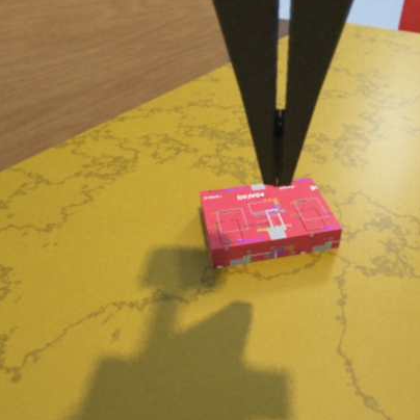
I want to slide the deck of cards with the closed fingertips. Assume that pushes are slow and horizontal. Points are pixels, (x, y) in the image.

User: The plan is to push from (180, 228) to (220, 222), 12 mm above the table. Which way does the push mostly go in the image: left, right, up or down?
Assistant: right

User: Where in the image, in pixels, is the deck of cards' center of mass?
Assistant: (266, 218)

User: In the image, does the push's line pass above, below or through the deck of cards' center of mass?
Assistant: Through it

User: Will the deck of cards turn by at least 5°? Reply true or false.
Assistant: false
